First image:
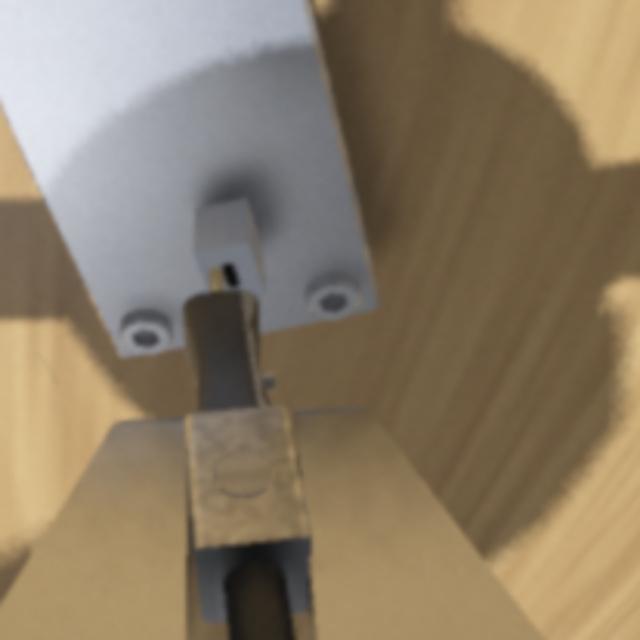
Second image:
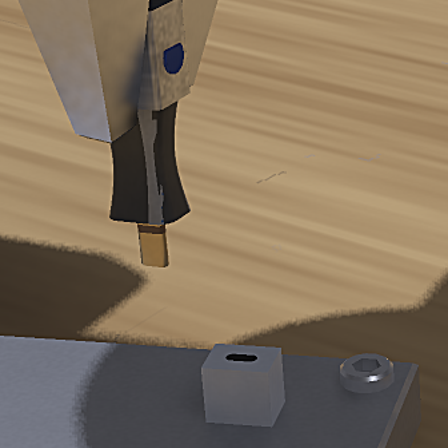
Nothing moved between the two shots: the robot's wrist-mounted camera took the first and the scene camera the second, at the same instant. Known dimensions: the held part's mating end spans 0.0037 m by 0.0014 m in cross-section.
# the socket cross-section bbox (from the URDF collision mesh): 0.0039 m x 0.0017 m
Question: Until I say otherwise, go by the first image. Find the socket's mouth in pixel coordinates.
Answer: (230, 275)
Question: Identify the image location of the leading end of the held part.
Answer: (215, 281)
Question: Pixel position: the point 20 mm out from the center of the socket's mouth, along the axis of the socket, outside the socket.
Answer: (233, 417)
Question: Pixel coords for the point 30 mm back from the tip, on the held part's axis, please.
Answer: (250, 548)
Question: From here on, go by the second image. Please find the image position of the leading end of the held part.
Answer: (155, 264)
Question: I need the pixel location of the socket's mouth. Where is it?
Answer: (241, 357)
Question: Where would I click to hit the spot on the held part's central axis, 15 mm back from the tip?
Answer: (143, 147)
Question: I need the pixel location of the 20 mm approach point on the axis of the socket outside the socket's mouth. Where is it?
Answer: (229, 210)
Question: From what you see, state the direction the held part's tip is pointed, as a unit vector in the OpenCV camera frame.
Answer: [0.05, 0.95, 0.32]
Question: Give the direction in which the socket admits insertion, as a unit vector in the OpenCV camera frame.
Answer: [0.03, 0.91, 0.41]
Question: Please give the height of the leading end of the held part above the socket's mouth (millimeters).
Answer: 11.6 mm
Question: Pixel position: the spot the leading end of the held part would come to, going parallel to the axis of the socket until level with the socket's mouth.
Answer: (163, 348)
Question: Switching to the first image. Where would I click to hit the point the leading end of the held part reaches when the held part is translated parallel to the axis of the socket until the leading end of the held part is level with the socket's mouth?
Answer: (215, 204)
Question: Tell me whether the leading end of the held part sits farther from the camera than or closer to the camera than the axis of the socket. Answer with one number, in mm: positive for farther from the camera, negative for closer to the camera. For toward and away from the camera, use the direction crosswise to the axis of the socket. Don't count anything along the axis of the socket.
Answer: -10.2
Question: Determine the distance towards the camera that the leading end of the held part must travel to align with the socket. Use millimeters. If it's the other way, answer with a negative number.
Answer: -10.2
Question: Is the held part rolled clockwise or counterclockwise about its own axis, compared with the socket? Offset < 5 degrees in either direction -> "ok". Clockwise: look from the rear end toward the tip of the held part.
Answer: Clockwise
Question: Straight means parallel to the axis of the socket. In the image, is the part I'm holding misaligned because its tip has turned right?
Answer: No
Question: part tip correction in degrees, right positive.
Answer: 4.5
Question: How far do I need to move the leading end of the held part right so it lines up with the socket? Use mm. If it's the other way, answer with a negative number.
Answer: 1.5
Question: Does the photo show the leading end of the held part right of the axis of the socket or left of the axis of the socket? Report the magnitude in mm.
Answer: Left, 1.5 mm
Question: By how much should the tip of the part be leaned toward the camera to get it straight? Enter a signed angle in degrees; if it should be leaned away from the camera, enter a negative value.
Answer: 3.5°
